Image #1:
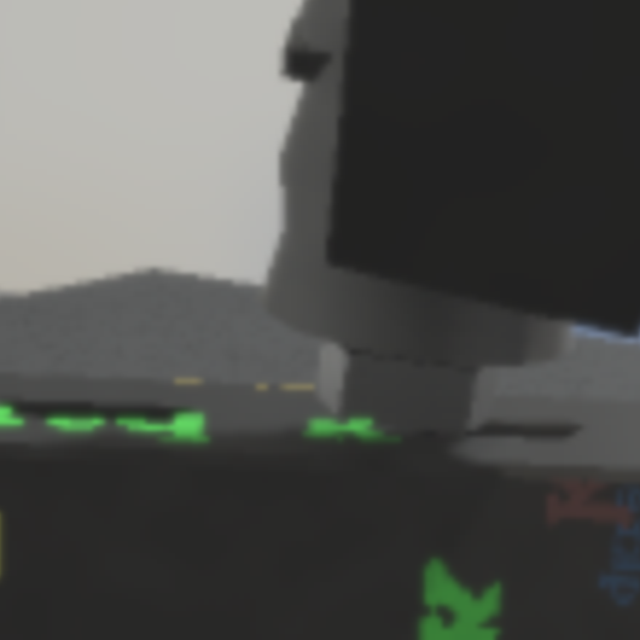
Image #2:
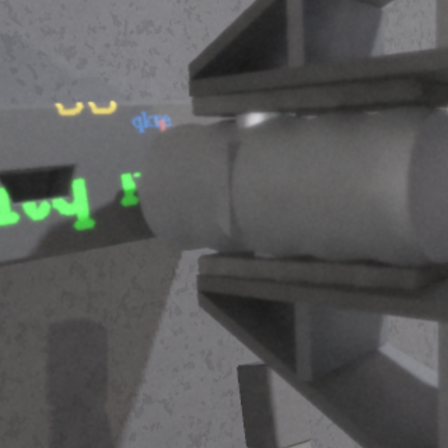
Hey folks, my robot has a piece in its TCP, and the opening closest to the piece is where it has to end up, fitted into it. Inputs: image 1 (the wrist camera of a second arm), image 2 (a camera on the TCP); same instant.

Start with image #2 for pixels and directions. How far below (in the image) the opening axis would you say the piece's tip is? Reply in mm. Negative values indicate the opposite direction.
1.7
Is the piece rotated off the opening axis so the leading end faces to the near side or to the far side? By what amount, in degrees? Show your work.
If it were straight, the piece would be seen about 38° from end-on
It's seen about 43° from end-on
Its back end leans 43 - 38 = 5° to the far side, so its leading end points to the near side
=> Near side, 5°
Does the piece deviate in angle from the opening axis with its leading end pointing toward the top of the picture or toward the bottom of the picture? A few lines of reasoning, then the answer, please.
Leading end at [158, 186]
30 mm back along its center line: [387, 186]
If it were straight, that would be at [370, 157]
The difference has a component of 32.5 px toward the bottom of the picture
At about 11.23 px/mm, that's 32.5 / 11.23 = 2.9 mm
Its back end leans asin(2.9 / 30) = 6° that way, so its leading end points toward the top of the picture
=> Up
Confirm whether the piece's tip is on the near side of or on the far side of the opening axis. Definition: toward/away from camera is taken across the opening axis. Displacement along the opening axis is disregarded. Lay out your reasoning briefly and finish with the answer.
Image #2: leading end at [158, 186], opening at [181, 168]
Image #1: leading end at [402, 418], opening at [493, 428]
Let g be the gap along the axis, d the offset away from image #2's camera, and s the offset downward in image #2
s ≈ 1.7 mm
In image #2 it looks -3.0 mm out along the axis: 0.65 g + 0.76 d - 0.01 s = -3.0
In image #1 it looks 0.2 mm out along the axis: 0.98 g + 0.03 d - 0.22 s = 0.2
Solving: g = 0.7 mm, d = -4.5 mm
=> Near side
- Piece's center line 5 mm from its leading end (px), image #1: [417, 318]
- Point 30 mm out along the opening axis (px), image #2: [390, 135]
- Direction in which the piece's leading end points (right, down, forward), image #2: [-0.77, -0.04, 0.63]
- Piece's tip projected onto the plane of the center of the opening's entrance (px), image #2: [154, 187]
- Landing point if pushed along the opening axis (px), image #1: [401, 432]
